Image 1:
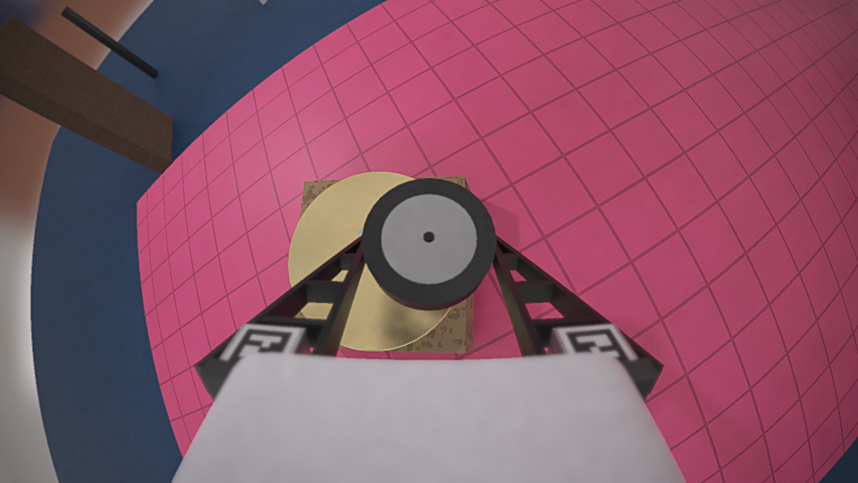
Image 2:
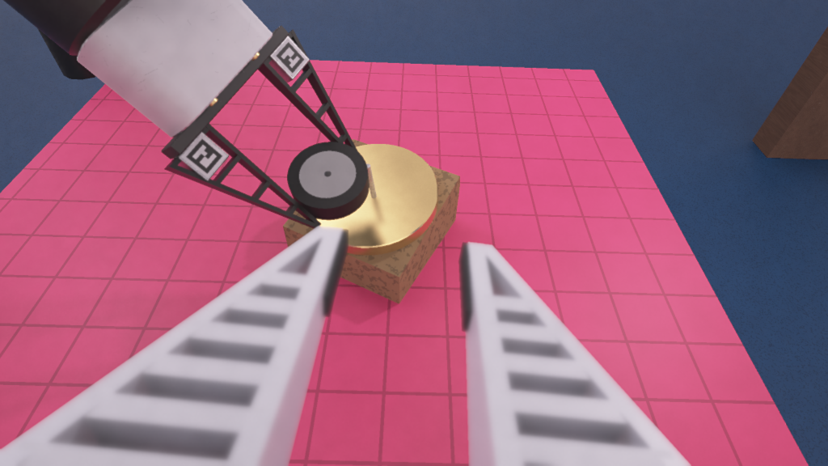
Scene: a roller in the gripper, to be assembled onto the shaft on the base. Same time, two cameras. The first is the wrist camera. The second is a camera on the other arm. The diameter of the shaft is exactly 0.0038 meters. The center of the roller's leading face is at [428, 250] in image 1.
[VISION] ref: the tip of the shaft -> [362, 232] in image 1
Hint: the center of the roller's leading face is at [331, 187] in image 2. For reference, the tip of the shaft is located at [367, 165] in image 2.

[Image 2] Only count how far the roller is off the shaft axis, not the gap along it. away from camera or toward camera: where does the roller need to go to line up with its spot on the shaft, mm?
away from camera, 14.4 mm

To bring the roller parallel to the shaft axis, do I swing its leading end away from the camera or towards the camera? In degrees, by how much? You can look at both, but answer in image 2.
Towards, 8°

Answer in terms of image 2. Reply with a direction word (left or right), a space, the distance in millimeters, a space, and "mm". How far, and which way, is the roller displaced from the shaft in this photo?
left 24.8 mm

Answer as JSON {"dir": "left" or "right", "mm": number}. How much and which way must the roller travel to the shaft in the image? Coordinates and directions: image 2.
{"dir": "right", "mm": 24.8}
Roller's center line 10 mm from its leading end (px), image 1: [428, 241]
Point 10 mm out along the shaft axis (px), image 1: [355, 225]
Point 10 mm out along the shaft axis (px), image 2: [365, 153]
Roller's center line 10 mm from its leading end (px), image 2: [328, 178]
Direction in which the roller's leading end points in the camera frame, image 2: [-0.02, 0.46, 0.89]
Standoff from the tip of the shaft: 4.1 mm
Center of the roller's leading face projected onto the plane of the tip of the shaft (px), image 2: [332, 191]
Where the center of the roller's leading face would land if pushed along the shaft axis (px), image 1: [429, 252]

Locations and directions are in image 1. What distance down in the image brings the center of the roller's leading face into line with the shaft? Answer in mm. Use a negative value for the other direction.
-8.7

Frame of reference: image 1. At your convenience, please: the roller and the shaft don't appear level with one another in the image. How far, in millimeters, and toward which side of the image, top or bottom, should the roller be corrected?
Toward the top, 8.7 mm
